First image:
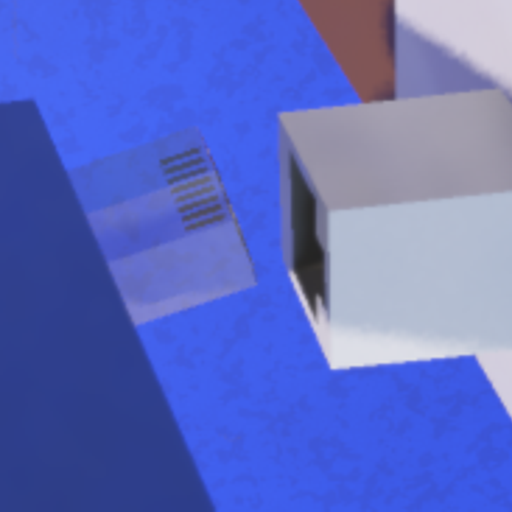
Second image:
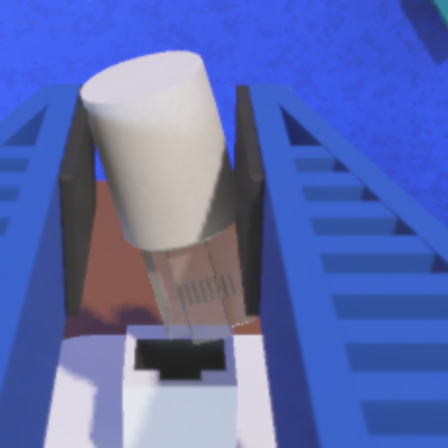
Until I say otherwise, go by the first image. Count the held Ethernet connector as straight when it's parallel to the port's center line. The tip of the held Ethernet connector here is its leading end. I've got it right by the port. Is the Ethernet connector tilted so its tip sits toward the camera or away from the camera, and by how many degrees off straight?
Tip toward the camera, 8.1°
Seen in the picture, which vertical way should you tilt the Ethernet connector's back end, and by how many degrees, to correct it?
Up, 12.2°
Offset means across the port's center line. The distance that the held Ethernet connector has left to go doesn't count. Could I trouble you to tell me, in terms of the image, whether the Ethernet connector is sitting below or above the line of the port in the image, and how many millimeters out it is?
Above, 3.2 mm
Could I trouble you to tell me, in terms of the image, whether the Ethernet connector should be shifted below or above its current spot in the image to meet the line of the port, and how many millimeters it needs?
Below, 3.2 mm
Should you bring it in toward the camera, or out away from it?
Out away from it
